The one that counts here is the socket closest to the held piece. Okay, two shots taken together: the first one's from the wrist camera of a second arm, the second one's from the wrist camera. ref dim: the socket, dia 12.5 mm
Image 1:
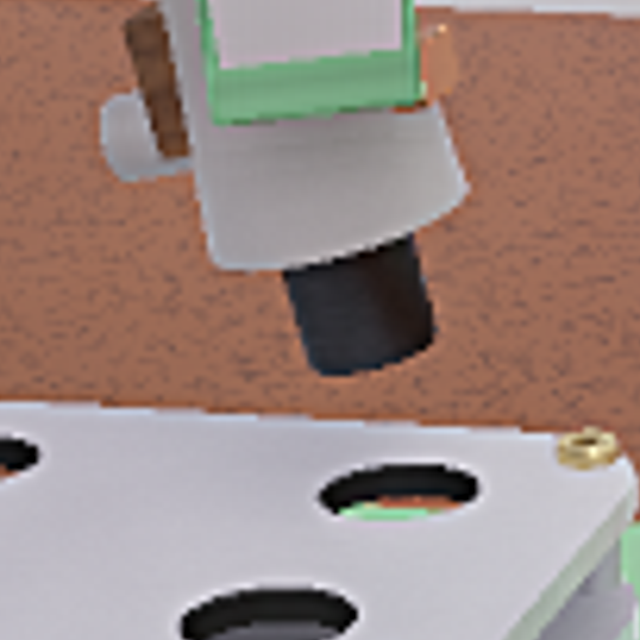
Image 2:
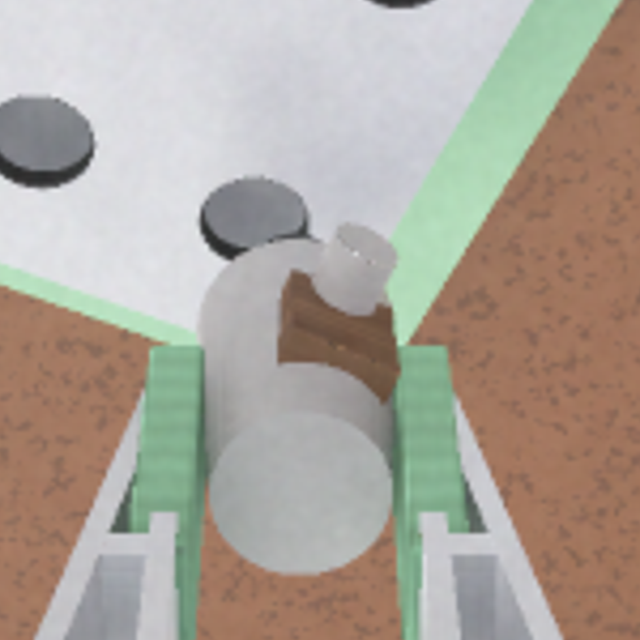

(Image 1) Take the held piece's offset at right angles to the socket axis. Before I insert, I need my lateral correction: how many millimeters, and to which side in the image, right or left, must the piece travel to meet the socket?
1.3 mm, right

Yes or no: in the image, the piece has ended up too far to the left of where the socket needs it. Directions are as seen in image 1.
Yes

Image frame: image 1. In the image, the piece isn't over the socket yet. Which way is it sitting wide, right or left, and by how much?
Left, 1.3 mm

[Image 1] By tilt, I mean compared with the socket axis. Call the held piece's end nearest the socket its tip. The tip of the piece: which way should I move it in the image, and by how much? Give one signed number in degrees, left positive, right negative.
11°

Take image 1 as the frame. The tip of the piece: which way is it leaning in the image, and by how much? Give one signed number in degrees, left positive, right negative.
-11°

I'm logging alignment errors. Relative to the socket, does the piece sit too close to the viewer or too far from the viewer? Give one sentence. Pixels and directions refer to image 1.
It sits too far from the viewer.

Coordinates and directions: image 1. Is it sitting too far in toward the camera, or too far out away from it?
Too far out away from it
